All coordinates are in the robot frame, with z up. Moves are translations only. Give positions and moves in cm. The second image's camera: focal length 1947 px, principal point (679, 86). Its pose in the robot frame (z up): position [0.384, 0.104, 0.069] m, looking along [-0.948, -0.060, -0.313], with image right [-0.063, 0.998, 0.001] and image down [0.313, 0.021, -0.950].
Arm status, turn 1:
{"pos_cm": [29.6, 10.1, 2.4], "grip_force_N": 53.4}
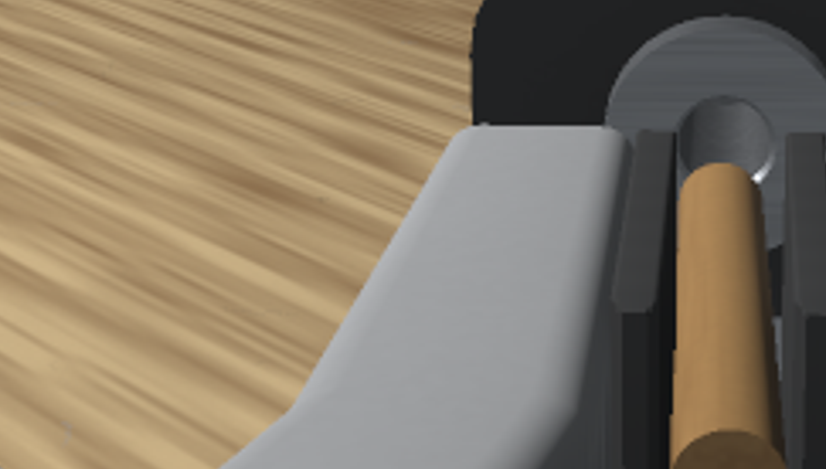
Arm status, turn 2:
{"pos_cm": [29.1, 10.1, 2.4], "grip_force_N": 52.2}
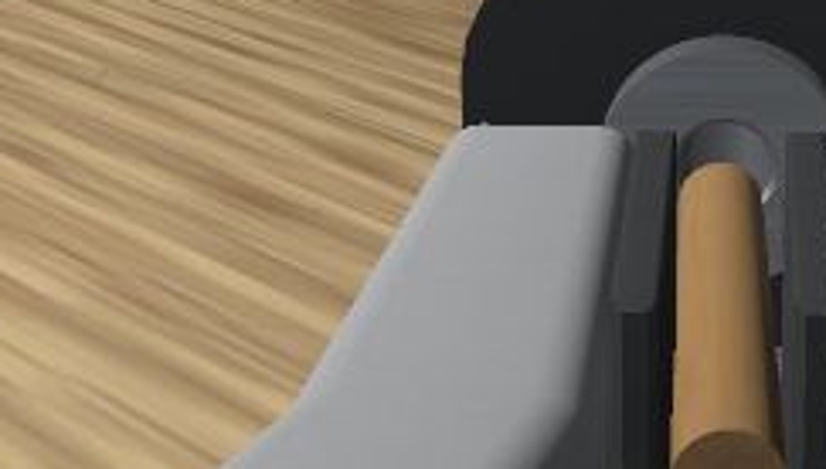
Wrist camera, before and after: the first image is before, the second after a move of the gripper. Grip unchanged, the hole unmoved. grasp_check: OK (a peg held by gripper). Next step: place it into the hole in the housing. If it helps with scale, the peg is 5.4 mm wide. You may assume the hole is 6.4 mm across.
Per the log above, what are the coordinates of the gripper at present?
[29.1, 10.1, 2.4]
